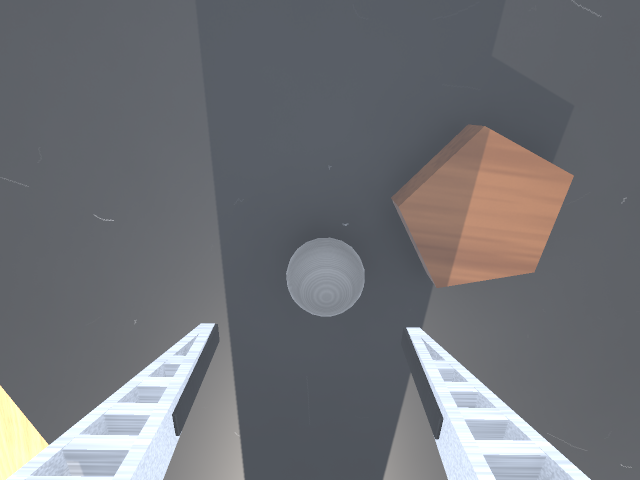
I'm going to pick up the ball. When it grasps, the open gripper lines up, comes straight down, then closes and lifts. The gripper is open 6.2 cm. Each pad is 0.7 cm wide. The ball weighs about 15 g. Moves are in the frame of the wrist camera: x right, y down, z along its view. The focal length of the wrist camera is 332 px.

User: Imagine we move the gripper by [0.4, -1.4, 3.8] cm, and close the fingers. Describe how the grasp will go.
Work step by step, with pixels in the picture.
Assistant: Open fingertips: [253, 276] and [389, 279]
Their height above the table: 2.1 cm
Way in: clear.
The fingers overlap it by 1.5 cm from their tips.
Width at the pads: 3.4 cm
Once gripped, the pads press on it about 10° from head-on.
Weight: about 15 g
Center of mass: [325, 276], 0.1 cm horizontally from the middle of where it's gripped
The pads can hold that.
Answer: It's held firmly, and lifts cleanly.

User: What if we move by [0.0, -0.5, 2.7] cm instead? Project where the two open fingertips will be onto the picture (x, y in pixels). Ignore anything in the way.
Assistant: [238, 303] and [386, 306]

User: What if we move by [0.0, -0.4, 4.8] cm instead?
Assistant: [249, 296] and [377, 299]

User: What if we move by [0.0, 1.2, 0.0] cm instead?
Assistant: [218, 369] and [401, 372]

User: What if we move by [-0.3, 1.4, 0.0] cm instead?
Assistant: [210, 374] and [393, 377]

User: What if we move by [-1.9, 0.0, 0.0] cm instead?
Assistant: [162, 332] and [346, 335]

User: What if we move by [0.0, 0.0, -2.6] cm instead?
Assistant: [187, 360] and [426, 365]

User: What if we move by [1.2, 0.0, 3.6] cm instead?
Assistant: [269, 309] and [407, 312]
